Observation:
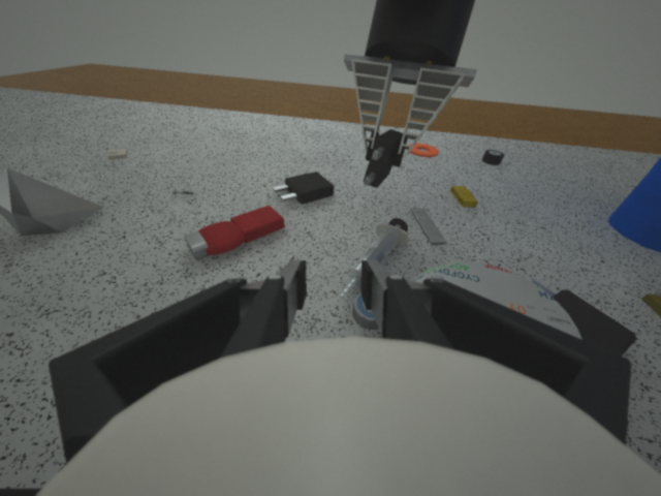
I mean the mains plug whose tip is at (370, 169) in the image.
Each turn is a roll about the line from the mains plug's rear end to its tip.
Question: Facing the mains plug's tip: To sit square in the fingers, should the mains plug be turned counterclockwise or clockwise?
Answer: Counterclockwise
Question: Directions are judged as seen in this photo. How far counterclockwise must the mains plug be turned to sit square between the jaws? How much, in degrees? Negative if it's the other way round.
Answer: +6.9
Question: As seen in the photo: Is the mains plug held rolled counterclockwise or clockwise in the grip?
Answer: Clockwise
